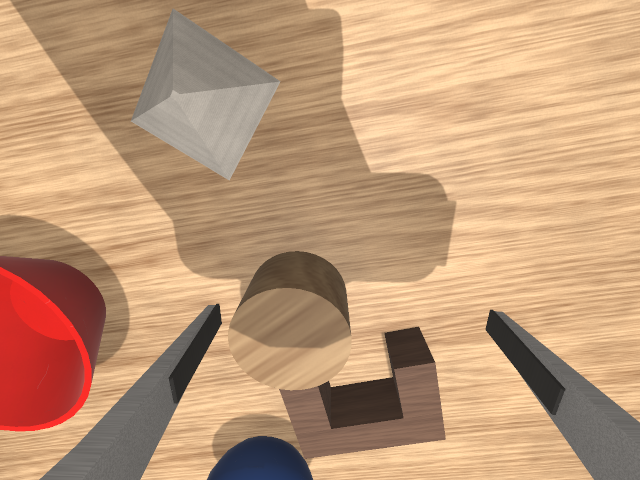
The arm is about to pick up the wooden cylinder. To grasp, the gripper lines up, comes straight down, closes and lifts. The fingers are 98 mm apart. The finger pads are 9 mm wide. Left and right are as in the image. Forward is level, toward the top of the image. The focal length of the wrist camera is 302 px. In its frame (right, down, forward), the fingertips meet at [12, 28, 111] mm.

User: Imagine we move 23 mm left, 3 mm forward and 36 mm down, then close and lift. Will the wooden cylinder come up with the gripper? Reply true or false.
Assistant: false

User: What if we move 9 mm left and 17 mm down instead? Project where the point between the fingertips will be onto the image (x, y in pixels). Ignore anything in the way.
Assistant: [329, 293]

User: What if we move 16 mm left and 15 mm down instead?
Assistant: [311, 295]
